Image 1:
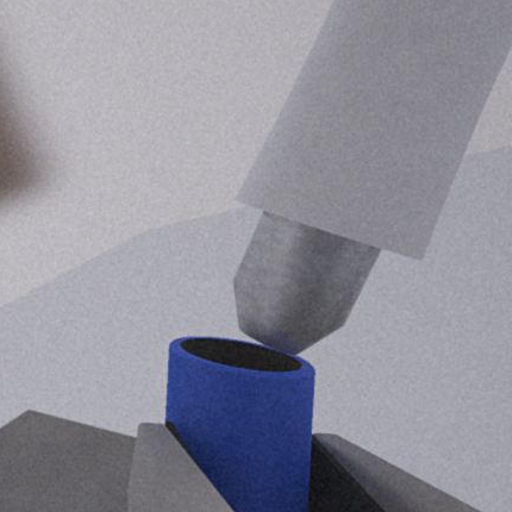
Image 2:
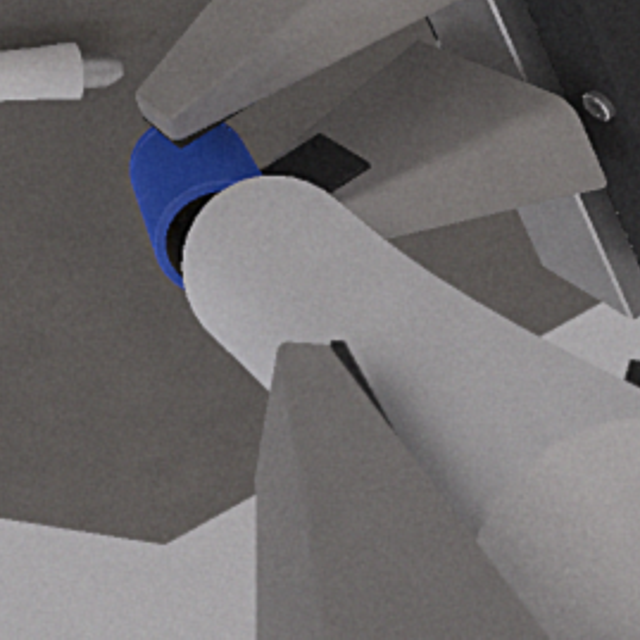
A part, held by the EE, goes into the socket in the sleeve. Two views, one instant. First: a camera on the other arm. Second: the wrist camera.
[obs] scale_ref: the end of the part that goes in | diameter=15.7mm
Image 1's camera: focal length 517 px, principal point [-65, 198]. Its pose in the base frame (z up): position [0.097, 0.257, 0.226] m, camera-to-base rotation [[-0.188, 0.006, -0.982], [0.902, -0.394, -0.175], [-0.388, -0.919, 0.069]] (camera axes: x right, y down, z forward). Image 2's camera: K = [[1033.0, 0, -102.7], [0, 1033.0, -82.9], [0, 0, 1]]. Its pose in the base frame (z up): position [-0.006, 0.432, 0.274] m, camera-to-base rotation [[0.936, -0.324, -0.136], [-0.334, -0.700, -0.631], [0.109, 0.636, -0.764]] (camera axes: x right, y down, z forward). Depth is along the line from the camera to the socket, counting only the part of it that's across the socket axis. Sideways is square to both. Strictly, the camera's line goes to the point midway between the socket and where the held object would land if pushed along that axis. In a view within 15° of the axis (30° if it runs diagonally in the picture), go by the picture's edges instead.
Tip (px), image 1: [267, 340]
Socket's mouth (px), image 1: [237, 353]
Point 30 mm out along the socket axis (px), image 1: [247, 173]
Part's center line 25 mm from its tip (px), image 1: [334, 195]
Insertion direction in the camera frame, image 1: [-0.05, 1.00, 0.01]
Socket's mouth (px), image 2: [222, 241]
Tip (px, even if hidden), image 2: [231, 229]
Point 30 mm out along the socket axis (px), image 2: [281, 373]
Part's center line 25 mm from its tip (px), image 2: [288, 280]
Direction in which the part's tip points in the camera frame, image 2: [0.03, 0.04, 1.00]
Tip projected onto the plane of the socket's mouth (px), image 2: [226, 218]
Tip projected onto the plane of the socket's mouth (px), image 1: [266, 358]
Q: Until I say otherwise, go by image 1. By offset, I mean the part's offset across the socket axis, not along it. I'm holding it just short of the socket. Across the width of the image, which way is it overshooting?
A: To the right.
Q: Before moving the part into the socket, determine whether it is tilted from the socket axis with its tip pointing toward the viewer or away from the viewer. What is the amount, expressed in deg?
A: Away, 1 degree
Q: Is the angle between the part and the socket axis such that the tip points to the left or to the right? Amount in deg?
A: Left, 18 degrees
